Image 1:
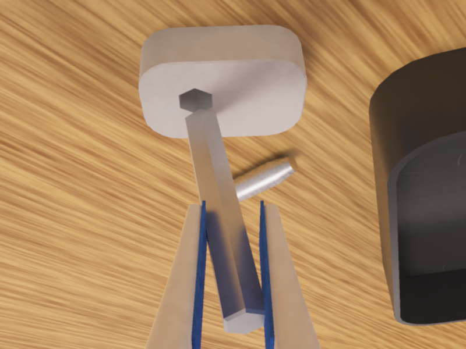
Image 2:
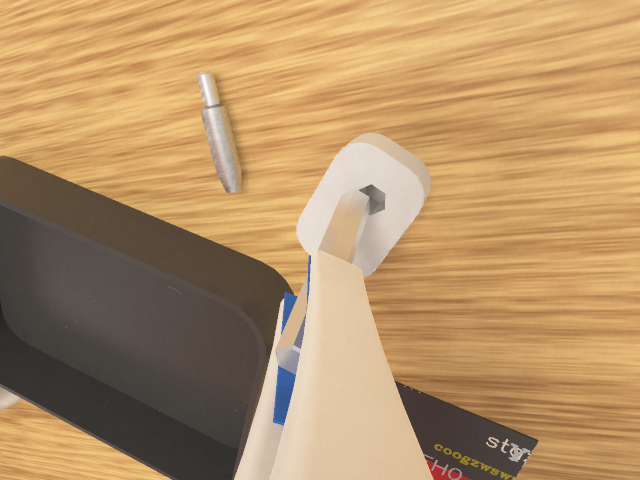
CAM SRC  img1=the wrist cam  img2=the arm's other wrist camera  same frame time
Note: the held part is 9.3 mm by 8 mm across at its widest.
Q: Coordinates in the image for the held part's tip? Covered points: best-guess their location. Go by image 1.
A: (200, 121)
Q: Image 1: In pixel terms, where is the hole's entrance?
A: (195, 101)
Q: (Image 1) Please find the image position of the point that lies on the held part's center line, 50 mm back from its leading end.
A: (237, 283)
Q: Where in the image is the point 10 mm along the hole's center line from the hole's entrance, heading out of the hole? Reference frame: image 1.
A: (196, 131)
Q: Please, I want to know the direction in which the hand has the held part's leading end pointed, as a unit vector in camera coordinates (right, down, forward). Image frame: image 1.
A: [-0.18, -0.70, 0.69]
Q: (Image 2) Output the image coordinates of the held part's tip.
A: (356, 201)
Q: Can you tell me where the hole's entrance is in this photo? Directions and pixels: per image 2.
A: (370, 200)
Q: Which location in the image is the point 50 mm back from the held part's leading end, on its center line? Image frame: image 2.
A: (307, 329)
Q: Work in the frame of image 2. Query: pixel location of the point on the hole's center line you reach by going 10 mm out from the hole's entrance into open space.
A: (361, 212)
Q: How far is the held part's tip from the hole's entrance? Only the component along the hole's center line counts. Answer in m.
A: 0.0041 m
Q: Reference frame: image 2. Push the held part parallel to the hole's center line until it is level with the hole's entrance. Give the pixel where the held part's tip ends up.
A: (359, 196)
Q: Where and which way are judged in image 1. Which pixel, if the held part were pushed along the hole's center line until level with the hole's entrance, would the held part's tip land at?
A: (200, 109)
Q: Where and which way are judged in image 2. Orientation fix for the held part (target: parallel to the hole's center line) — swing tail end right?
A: No
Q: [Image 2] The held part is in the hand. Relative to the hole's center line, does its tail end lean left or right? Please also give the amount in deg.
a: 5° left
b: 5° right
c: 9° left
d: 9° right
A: b
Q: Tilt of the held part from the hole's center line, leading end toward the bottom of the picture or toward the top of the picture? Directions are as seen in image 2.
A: Up
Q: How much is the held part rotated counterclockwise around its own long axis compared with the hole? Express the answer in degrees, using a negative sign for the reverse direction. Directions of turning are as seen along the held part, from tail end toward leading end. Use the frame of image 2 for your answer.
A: 0
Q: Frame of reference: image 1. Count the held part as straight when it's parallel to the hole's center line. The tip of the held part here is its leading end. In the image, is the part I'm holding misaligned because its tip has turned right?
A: No
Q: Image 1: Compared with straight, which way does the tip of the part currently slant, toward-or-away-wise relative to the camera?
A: Away from the camera
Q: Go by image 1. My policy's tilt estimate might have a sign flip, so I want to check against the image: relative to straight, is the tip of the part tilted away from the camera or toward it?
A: The tip is tilted away from the camera.
